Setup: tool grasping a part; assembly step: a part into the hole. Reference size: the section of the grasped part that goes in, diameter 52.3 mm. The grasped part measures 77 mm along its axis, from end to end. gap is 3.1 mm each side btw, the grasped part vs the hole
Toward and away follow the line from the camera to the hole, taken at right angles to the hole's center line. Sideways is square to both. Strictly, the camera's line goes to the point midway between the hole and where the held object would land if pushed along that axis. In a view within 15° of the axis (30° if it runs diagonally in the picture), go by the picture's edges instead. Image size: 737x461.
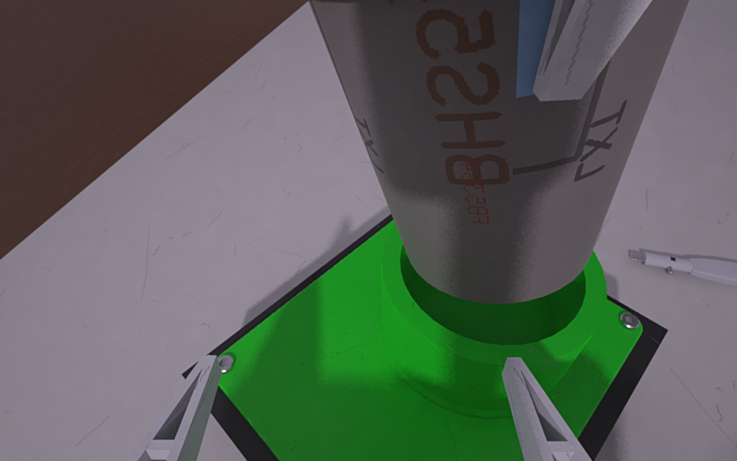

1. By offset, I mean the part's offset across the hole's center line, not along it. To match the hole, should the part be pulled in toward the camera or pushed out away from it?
Pushed out
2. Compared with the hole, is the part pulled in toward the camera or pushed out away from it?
Pulled in
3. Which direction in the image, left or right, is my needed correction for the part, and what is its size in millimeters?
Right, 1.3 mm
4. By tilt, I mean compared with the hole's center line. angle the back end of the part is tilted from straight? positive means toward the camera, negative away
-3°
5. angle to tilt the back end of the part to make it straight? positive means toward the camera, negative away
+3°
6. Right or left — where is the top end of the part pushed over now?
It is pushed over to the left.
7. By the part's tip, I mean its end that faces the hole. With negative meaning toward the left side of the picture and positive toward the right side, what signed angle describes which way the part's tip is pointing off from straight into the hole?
+12°
